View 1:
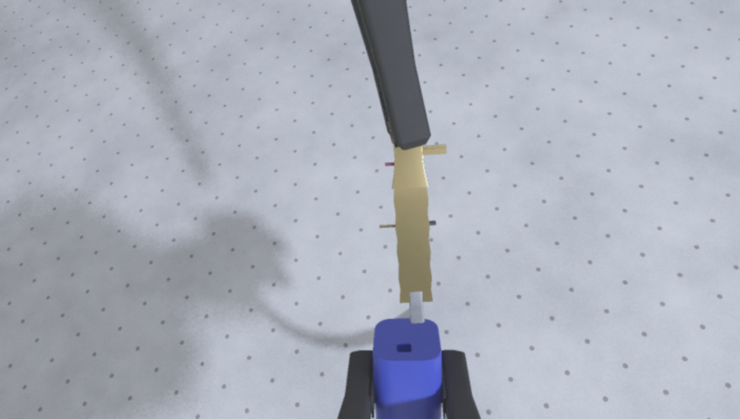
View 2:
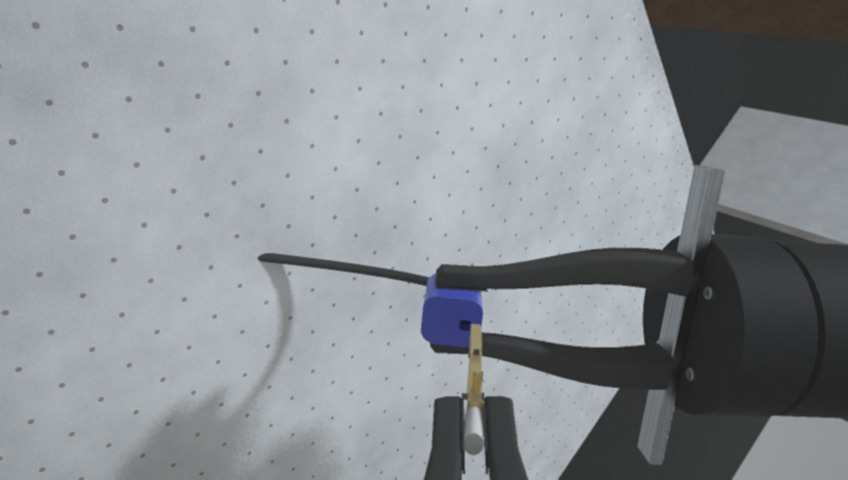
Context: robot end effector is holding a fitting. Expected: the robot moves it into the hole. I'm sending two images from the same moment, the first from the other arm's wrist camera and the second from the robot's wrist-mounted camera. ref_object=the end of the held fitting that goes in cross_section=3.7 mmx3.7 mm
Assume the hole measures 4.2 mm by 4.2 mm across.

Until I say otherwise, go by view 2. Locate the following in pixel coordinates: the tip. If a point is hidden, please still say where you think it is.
(475, 329)

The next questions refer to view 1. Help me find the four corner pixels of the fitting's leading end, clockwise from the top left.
(410, 316), (423, 316), (424, 323), (410, 323)

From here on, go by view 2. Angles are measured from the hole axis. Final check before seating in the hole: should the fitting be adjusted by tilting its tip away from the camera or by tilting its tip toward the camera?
It should be adjusted by tilting its tip 2° away from the camera.

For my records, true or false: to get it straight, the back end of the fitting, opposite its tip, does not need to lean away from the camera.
True

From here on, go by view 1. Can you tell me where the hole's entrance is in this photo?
(404, 347)

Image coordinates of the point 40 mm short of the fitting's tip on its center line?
(409, 173)

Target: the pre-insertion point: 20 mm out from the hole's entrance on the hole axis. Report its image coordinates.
(402, 282)

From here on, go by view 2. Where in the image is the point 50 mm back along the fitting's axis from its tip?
(474, 410)

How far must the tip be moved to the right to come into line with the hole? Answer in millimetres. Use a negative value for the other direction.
-3.8

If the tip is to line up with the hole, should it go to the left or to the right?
Left

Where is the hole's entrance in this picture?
(464, 325)

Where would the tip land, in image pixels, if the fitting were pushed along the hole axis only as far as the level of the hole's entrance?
(474, 317)

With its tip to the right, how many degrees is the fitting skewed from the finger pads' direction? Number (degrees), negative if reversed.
+2

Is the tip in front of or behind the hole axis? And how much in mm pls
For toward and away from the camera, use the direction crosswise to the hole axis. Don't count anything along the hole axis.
In front, 3.2 mm

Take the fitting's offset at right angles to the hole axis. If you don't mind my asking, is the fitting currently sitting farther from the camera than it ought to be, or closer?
closer

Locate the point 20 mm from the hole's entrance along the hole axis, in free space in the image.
(465, 349)

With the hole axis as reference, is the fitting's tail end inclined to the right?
No

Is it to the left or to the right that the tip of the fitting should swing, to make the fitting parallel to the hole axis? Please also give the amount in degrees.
Left, 2°

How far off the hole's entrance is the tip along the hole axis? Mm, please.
10.7 mm

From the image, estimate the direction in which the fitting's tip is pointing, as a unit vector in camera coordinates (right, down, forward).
[0.10, -0.27, 0.96]

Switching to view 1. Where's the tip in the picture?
(417, 319)

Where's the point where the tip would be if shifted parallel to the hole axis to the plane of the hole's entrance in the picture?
(417, 354)

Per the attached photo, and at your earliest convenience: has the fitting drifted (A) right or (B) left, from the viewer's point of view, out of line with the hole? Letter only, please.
A

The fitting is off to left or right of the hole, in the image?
Right

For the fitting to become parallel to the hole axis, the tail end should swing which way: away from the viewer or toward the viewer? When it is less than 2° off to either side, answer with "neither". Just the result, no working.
neither

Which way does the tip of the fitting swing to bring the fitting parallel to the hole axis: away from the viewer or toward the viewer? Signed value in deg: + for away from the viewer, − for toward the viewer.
+1
